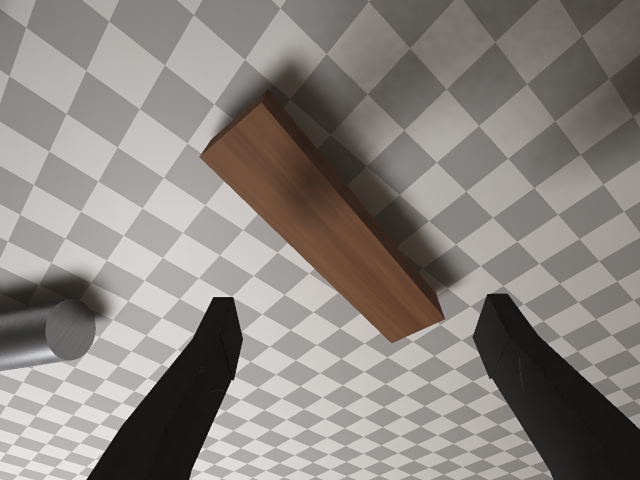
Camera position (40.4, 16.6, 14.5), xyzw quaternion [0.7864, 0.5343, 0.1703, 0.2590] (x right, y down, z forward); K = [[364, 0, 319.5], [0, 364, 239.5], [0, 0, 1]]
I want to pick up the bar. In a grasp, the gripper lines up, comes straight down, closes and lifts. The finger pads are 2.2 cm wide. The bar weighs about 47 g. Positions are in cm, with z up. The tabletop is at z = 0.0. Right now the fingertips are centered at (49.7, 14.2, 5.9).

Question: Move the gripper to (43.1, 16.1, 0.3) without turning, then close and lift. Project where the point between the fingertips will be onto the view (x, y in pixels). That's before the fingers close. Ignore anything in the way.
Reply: (339, 67)

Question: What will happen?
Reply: A finger catches its edge, and pushes it aside.

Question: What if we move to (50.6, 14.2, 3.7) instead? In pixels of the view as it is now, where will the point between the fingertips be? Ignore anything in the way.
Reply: (360, 289)

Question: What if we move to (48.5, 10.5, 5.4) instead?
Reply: (250, 310)

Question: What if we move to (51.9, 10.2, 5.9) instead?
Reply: (280, 376)

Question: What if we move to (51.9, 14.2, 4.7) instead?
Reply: (372, 328)

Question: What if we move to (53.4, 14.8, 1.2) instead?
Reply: (386, 289)

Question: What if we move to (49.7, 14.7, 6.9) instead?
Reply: (375, 337)

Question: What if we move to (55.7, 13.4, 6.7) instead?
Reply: (386, 426)
